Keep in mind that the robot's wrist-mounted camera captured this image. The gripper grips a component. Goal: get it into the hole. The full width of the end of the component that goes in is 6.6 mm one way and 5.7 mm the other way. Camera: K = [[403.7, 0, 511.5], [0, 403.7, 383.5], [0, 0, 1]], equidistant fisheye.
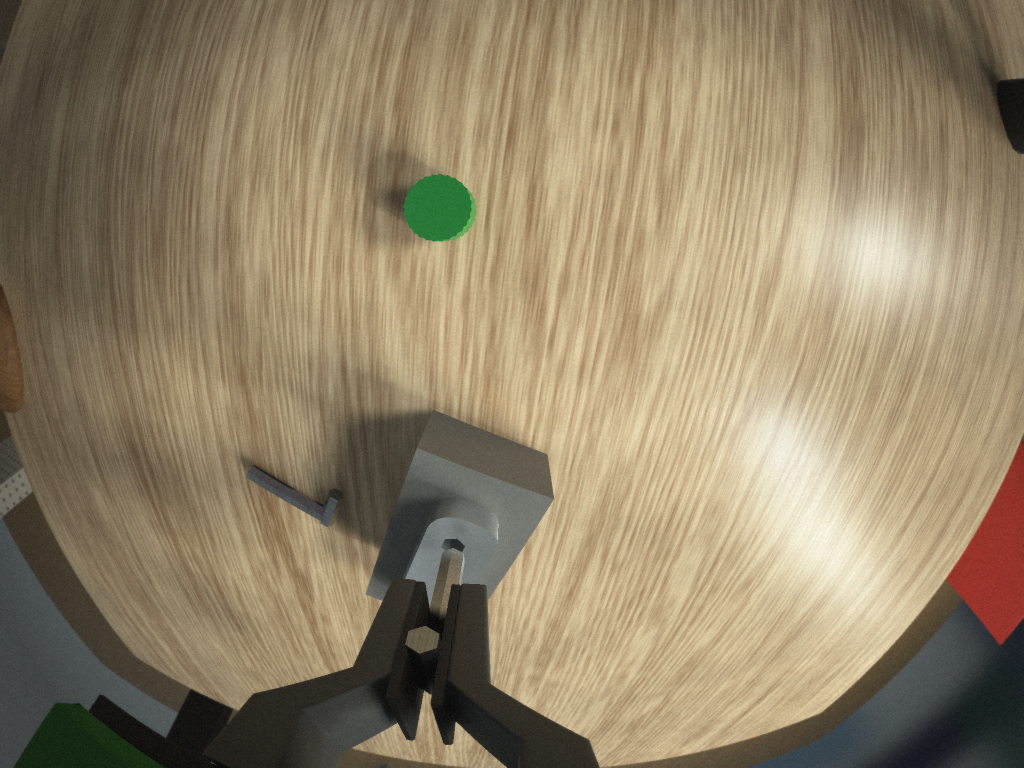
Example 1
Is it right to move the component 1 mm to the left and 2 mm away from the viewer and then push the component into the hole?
Not yet. Swing the component's back end 2° away from the viewer, pivoting on its tip. Roll it 23° clockwise, as seen from its back end. Then make that move, and push it straight in.
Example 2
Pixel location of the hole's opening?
(453, 546)
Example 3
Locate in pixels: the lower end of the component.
(453, 555)
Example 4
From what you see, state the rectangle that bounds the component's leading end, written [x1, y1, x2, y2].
[443, 547, 464, 563]
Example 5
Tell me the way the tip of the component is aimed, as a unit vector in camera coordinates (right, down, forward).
[0.01, -0.32, 0.95]
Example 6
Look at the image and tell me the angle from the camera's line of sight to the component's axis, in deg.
44
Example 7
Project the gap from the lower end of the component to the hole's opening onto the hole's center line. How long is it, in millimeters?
6 mm
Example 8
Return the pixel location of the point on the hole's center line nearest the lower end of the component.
(450, 561)
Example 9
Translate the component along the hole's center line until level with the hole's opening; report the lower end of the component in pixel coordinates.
(456, 541)
